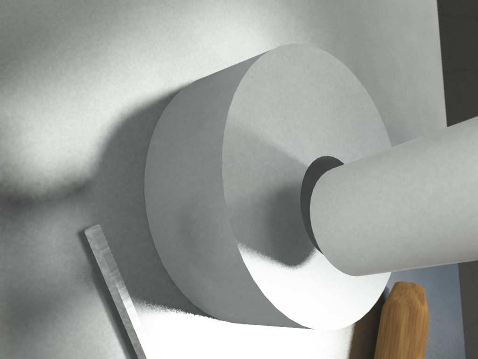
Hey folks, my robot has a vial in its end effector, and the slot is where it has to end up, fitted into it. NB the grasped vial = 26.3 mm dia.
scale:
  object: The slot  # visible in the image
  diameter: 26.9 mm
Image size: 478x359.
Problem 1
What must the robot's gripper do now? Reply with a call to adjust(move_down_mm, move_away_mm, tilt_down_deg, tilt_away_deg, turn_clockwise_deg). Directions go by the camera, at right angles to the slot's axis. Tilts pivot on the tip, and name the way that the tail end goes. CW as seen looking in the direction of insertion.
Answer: adjust(-4.0, 6.4, 6, 8, 0)
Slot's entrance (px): [333, 206]
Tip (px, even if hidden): [348, 221]
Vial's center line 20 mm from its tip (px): [417, 204]
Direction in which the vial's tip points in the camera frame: [-0.58, 0.25, 0.78]
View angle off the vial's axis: 48°
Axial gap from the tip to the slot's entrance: 8.3 mm
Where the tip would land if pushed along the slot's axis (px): [320, 224]
